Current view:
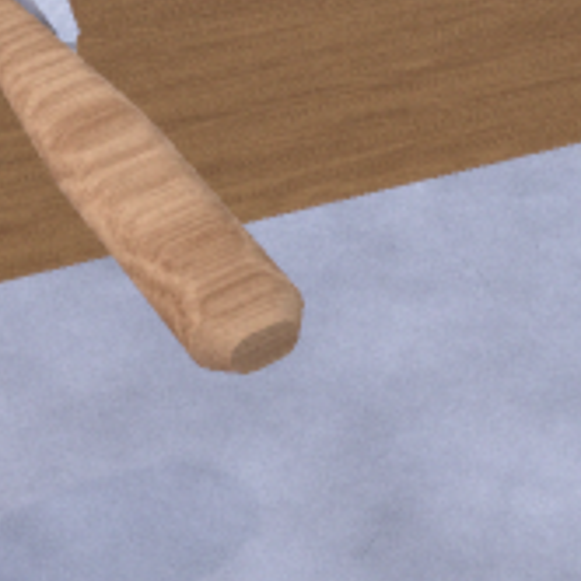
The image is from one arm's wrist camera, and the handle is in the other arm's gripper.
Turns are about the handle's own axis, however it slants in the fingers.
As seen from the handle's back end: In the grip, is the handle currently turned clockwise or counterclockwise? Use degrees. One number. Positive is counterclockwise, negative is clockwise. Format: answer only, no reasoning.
-20
